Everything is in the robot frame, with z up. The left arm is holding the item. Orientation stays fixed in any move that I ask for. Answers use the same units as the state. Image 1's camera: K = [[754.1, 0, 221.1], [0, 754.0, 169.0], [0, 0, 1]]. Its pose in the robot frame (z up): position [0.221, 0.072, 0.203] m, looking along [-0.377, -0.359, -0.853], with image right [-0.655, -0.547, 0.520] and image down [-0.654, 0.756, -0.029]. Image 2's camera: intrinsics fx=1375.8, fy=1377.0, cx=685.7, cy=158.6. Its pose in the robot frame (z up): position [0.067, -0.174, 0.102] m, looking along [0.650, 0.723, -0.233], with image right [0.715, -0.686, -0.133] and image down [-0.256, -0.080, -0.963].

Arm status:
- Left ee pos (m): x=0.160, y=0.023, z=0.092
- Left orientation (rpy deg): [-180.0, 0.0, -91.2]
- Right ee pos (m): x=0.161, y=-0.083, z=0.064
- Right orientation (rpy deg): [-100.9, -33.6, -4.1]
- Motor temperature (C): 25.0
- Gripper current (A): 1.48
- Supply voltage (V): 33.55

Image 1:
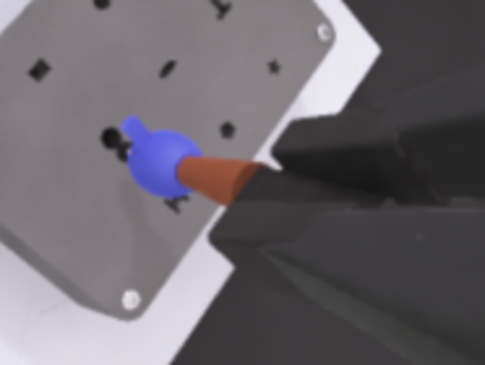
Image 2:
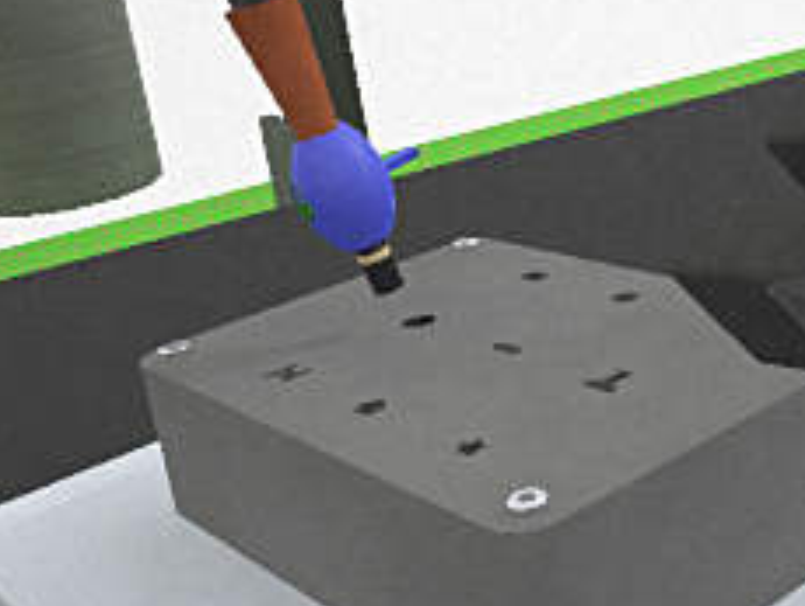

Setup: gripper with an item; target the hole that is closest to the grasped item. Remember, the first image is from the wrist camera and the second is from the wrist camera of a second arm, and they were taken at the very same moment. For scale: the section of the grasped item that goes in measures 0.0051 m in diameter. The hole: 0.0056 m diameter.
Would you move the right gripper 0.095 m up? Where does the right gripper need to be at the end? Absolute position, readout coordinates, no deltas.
x=0.161, y=-0.083, z=0.159
